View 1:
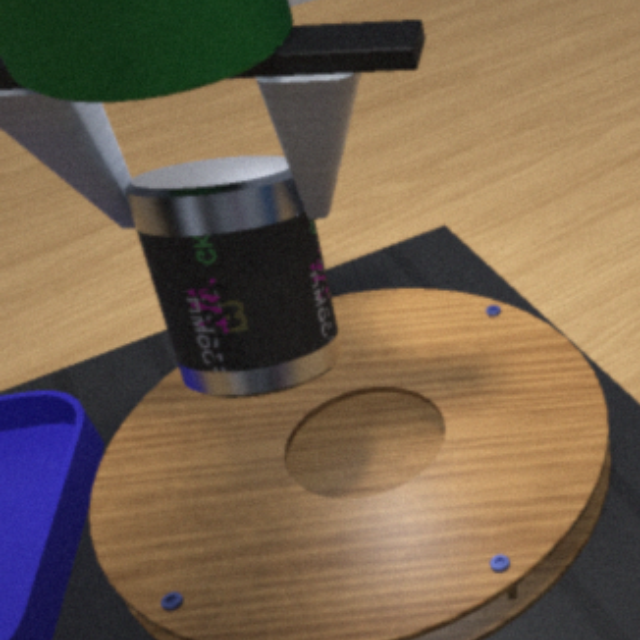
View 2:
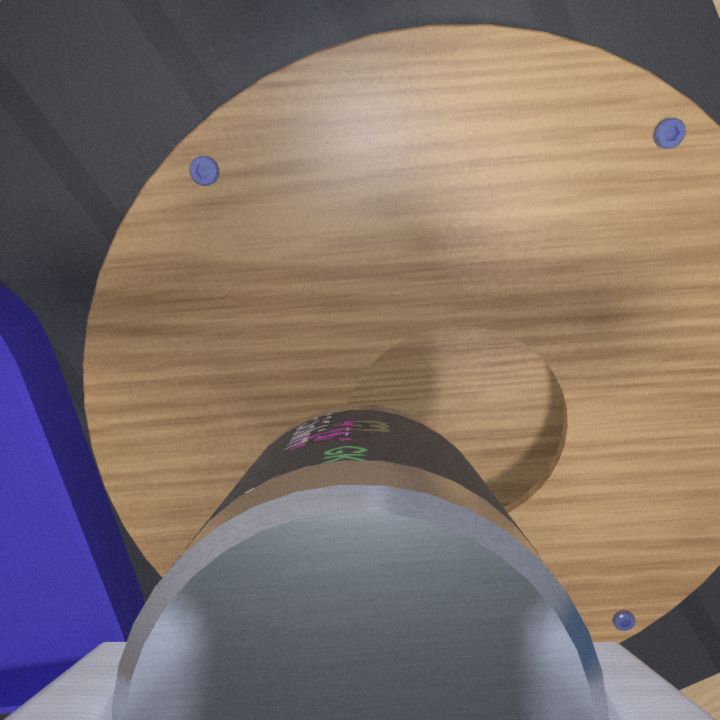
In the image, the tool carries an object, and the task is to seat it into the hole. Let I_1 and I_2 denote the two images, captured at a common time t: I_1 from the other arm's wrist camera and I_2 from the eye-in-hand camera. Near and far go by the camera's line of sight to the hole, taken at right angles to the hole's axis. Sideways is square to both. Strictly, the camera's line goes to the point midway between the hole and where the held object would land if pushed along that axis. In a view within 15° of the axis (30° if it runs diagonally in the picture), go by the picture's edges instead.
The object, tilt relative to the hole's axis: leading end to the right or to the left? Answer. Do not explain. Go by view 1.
Left
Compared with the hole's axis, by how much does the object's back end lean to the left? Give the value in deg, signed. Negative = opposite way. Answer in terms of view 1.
-6.4
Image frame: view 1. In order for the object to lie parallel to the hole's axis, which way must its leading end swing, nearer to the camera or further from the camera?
Further
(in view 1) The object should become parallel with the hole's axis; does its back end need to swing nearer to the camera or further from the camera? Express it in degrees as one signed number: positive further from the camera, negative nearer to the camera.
-15.9
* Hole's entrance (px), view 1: (365, 439)
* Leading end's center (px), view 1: (265, 368)
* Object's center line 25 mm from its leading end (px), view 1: (246, 294)
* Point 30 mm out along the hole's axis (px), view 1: (344, 375)
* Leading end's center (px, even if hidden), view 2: (362, 526)
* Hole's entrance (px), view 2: (455, 433)
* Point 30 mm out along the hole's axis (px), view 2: (476, 500)
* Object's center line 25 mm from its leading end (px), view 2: (361, 579)
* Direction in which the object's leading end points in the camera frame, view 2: [0.01, -0.06, 1.00]
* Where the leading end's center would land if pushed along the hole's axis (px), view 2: (361, 440)
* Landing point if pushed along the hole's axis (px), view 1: (298, 446)
